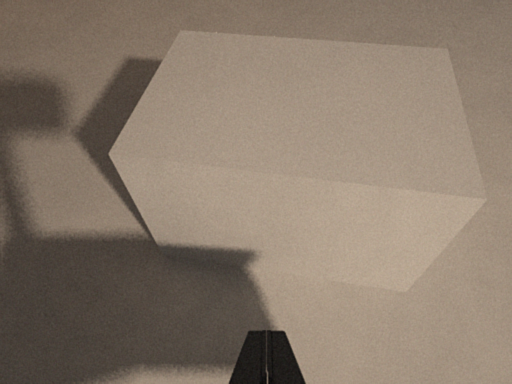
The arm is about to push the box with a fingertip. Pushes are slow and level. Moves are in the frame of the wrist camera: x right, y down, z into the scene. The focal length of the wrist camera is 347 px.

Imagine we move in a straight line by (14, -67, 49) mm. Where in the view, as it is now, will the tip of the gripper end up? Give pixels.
(288, 185)

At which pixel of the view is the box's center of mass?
(292, 160)

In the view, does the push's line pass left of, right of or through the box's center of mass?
Through it

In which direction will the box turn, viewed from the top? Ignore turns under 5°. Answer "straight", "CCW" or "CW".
straight

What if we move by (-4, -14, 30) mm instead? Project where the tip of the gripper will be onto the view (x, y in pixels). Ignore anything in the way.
(258, 284)

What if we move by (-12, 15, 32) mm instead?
(241, 337)
